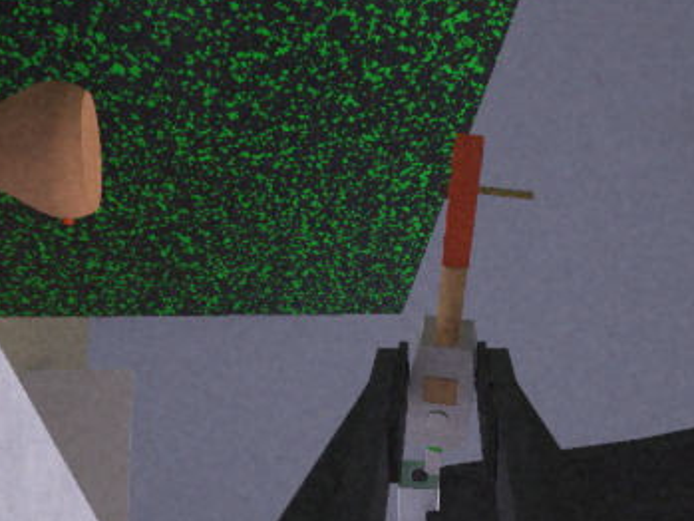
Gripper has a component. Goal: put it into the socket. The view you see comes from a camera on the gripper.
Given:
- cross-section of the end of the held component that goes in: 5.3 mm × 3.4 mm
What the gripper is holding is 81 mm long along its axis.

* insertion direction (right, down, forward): [0.00, 0.88, 0.47]
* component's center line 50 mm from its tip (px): [452, 292]
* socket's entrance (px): [419, 474]
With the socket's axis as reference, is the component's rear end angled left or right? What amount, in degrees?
right, 3°
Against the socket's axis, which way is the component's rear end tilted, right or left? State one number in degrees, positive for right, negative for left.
3
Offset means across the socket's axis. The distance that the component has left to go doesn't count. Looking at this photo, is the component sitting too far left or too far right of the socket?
It's sitting too far right.
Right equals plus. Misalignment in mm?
3 mm
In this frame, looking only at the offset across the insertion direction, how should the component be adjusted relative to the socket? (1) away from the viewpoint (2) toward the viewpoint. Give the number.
1
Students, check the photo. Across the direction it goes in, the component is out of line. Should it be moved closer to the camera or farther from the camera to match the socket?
Farther
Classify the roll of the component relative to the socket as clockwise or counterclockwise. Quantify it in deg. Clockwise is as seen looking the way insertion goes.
Unclear from this view: somewhere between 7° clockwise and 29° counterclockwise. I'd look again from closer, or from another side.
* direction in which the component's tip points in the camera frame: [-0.06, 0.76, 0.64]
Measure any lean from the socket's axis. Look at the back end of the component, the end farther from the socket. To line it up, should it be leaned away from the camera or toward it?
Away
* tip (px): [432, 467]
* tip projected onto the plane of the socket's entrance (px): [432, 480]
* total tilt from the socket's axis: 13°
